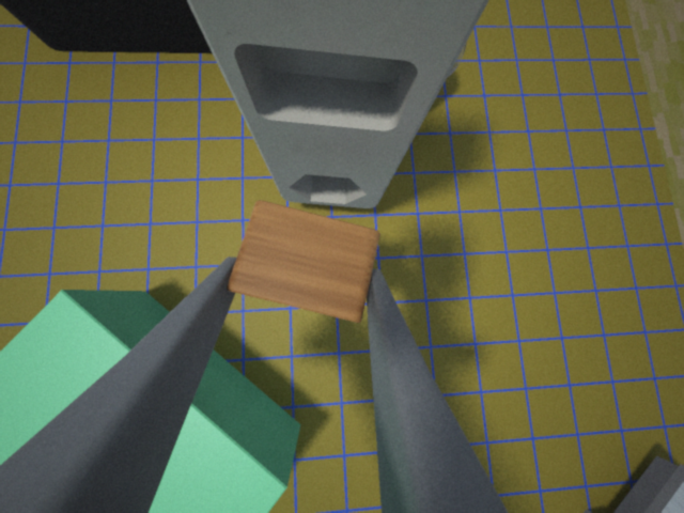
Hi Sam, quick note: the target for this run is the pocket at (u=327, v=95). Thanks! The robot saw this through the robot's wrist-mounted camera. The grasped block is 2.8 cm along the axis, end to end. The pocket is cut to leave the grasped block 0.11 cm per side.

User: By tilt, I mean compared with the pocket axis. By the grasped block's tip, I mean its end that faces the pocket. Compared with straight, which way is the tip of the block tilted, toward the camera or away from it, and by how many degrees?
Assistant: Away from the camera, 4°
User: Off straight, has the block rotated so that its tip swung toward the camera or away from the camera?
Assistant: Away from the camera
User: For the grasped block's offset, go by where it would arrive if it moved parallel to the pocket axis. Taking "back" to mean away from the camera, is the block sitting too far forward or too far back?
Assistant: too far back
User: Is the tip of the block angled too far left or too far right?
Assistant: Too far right
